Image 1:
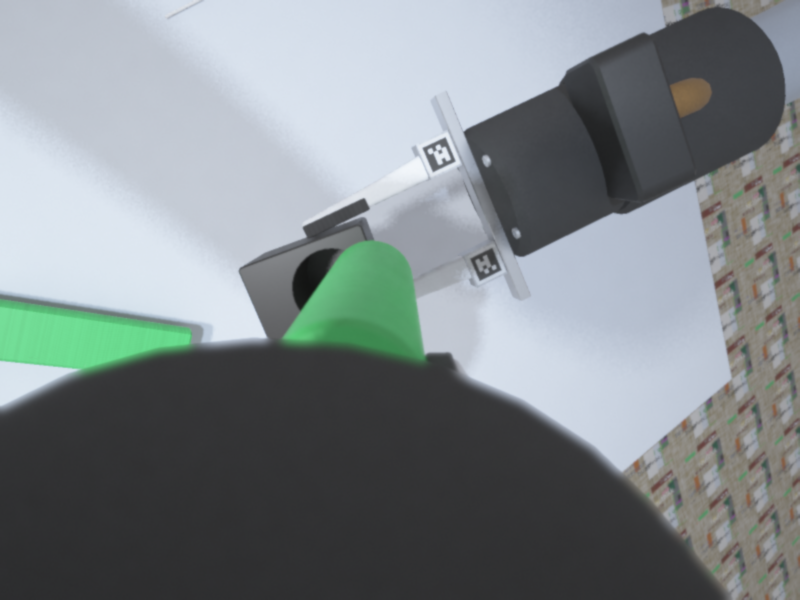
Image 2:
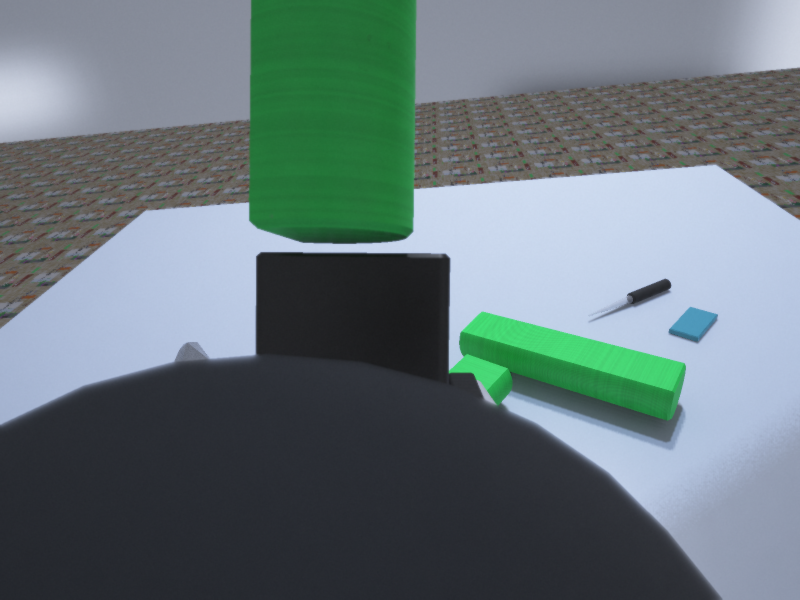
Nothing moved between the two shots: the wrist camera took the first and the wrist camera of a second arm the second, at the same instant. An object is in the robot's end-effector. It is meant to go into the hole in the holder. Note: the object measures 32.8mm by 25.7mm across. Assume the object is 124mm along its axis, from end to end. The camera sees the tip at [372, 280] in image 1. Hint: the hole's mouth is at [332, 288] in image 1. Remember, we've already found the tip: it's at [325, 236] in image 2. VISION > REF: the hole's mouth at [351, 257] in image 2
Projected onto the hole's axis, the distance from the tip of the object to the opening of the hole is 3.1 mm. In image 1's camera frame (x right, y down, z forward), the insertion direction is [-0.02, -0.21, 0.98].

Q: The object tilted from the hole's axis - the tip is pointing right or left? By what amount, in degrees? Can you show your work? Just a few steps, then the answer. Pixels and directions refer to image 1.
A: Tip at [372, 280]
50 mm back along its center line: [365, 310]
If it were straight, that would be at [368, 309]
The difference has a component of 2.4 px left
At about 3.15 px/mm, that's 2.4 / 3.15 = 0.8 mm
Its back end leans asin(0.8 / 50) = 1° that way, so its tip points right
Answer: right, 1°
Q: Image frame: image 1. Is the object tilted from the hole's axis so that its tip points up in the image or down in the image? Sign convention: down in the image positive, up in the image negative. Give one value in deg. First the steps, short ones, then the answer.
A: Tip at [372, 280]
50 mm back along its center line: [365, 310]
If it were straight, that would be at [368, 309]
The difference has a component of 1.0 px down in the image
At about 3.07 px/mm, that's 1.0 / 3.07 = 0.3 mm
Its back end leans asin(0.3 / 50) = 0° that way
Answer: 0
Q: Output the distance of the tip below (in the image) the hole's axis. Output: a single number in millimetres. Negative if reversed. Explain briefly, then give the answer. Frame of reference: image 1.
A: Tip at [372, 280], hole at [332, 288]
Gap along the axis ≈ 3.1 mm
Pushed straight in, it lands at [372, 279]
Its miss has a component of 9.1 px up in the image
Scale that way ≈ 2.4 px/mm
Offset = 9.1 / 2.4 = 3.8 mm
Answer: -3.8
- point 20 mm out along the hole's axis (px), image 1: [327, 298]
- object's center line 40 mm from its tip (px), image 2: [327, 18]
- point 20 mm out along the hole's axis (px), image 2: [352, 163]
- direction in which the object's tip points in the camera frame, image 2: [-0.01, 1.00, 0.01]
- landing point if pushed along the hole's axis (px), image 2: [325, 253]
